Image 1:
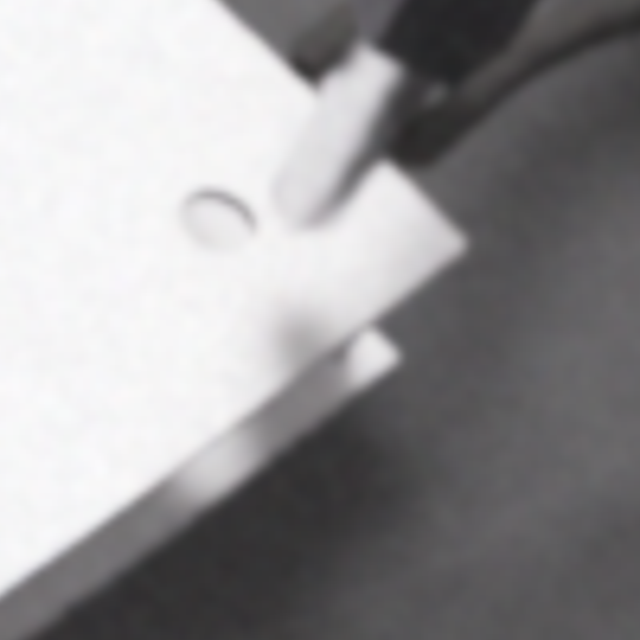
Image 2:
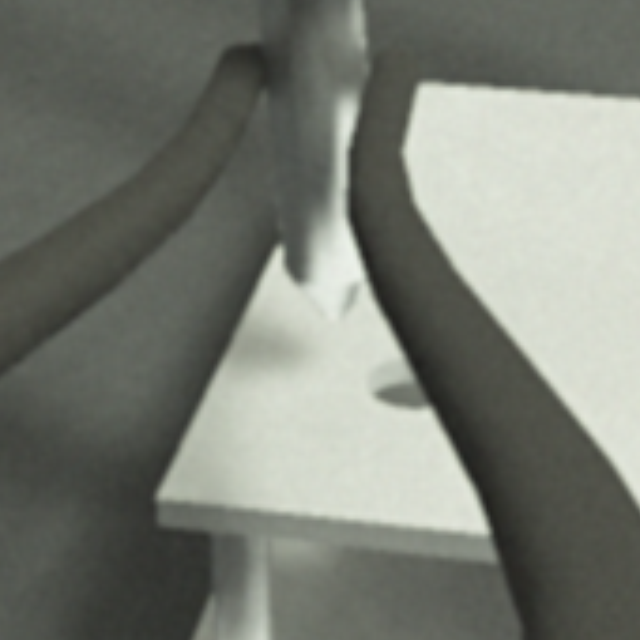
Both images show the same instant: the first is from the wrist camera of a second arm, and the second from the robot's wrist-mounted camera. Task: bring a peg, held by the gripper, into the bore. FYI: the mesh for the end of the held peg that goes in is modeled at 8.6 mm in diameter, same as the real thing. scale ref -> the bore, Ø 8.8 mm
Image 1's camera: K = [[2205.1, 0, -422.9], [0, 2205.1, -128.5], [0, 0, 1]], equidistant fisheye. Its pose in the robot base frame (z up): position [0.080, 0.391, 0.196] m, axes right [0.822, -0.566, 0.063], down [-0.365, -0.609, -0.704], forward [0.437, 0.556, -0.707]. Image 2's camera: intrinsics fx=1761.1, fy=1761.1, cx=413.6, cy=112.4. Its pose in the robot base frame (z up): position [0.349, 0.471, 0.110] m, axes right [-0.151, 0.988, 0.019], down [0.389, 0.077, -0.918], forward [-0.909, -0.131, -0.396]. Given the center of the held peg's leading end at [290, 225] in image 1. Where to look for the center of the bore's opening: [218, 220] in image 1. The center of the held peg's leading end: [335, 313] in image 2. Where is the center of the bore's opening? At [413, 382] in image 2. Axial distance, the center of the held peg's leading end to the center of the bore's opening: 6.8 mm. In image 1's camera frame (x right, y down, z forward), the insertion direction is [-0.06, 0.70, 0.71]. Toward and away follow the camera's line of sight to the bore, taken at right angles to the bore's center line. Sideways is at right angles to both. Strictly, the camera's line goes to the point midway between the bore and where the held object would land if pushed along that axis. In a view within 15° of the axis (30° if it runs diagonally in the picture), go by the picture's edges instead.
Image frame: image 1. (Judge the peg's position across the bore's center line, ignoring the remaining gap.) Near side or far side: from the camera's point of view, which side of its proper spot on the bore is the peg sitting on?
Near side
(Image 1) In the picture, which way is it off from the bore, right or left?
right
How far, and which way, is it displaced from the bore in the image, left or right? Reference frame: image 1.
6.7 mm right
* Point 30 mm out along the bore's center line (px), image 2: [420, 75]
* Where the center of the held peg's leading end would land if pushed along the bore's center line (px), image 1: [269, 265]
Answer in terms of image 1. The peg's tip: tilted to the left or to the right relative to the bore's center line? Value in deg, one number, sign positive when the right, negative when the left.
-4
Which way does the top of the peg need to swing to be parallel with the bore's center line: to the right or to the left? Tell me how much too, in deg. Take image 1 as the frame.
4 degrees left
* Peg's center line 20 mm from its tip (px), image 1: [367, 106]
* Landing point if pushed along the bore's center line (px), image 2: [335, 378]
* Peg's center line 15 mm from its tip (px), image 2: [323, 160]
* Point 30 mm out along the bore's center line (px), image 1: [308, 25]
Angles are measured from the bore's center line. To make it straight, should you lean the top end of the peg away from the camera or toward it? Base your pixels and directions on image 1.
away
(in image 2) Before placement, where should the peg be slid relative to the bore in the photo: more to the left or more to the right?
It should be slid more to the right.
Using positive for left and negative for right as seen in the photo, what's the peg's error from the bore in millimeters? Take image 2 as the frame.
+7.1 mm
